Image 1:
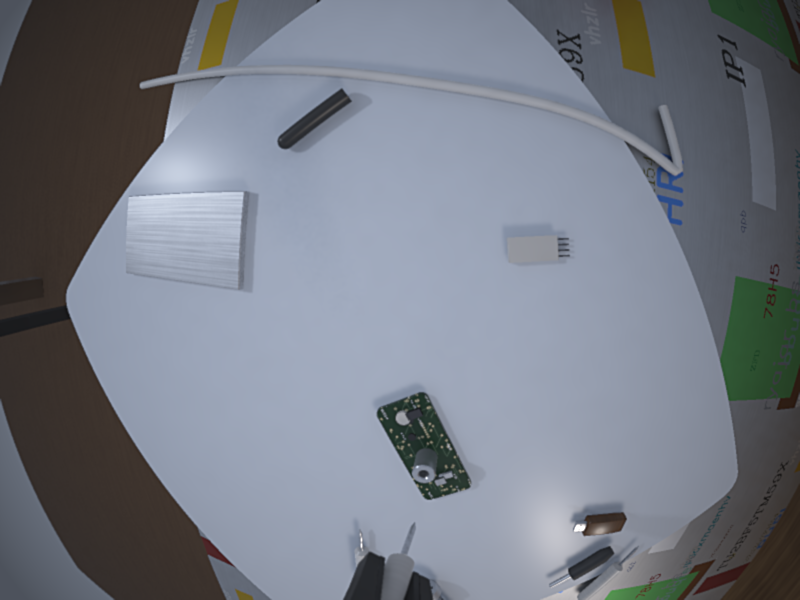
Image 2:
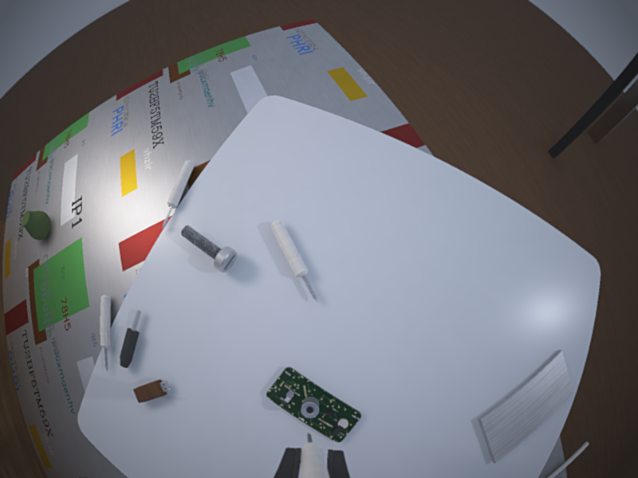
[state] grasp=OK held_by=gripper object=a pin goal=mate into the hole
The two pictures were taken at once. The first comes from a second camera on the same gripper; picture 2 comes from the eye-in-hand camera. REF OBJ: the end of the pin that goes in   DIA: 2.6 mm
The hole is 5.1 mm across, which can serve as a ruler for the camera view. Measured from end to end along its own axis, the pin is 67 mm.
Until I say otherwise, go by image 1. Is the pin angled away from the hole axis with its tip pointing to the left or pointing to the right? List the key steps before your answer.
Tip at (414, 522)
30 mm back along its center line: (395, 576)
If it were straight, that would be at (403, 580)
The difference has a component of 8.0 px to the left
At about 3.05 px/mm, that's 8.0 / 3.05 = 2.6 mm
Its rear end leans asin(2.6 / 30) = 5° that way, so its tip points to the right
Answer: right
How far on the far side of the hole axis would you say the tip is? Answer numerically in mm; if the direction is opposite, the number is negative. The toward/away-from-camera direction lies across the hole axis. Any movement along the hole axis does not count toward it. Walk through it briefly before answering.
Image 1: tip at (414, 522), hole at (423, 474)
Image 2: tip at (308, 433), hole at (309, 410)
Let g be the gap along the axis, d the offset away from image 1's camera, and s the offset to the right in image 1
s ≈ 0.1 mm
In image 1 it looks 20.3 mm out along the axis: 0.61 g + 0.79 d = 20.3
In image 2 it looks 12.6 mm out along the axis: 0.3 g - 0.82 d + 0.49 s = 12.6
Solving: g = 36.0 mm, d = -2.1 mm
Answer: -2.1
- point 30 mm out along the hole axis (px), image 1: (415, 516)
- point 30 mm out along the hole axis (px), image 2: (307, 425)
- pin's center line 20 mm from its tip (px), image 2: (310, 448)
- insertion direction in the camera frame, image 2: [0.02, 0.32, 0.95]
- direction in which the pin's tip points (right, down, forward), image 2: [-0.08, 0.31, 0.95]
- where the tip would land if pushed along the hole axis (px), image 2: (311, 413)
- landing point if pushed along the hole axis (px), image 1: (424, 471)
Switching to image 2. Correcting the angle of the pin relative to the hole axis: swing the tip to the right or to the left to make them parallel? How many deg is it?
6° right
